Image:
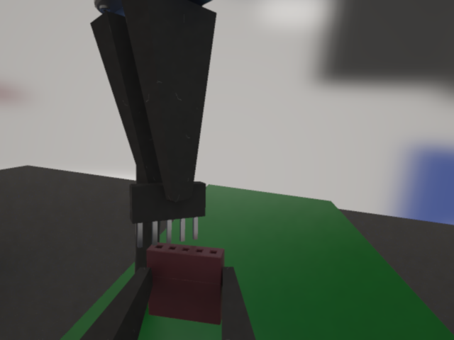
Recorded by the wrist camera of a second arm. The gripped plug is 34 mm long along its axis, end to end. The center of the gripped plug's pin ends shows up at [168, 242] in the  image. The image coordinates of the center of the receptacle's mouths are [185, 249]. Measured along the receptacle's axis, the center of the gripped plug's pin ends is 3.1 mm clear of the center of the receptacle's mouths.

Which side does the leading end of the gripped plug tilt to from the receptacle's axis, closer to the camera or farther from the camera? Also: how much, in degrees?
3.6° closer
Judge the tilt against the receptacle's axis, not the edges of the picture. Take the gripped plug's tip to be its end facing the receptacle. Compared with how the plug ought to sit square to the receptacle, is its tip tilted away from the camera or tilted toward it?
Toward it
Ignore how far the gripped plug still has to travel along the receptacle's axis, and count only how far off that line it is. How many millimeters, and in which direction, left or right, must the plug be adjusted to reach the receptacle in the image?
9.5 mm, right
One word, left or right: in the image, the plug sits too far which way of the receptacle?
left
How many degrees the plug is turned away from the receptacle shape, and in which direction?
36.7° counterclockwise
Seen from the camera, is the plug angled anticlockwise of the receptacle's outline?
Yes
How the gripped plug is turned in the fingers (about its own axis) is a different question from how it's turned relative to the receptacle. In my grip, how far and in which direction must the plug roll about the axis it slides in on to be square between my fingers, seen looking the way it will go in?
21.7° counterclockwise
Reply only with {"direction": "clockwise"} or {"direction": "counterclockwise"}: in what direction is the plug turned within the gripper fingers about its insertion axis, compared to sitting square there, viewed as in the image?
{"direction": "clockwise"}
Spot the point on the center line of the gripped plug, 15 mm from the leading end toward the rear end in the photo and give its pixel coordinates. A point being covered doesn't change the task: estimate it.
[168, 217]
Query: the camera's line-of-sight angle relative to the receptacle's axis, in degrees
64.3
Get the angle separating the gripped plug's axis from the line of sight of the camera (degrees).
69.4
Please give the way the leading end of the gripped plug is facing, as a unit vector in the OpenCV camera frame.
[-0.03, 0.99, 0.11]
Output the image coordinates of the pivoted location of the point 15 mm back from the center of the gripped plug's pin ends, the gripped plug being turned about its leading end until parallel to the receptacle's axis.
[168, 217]
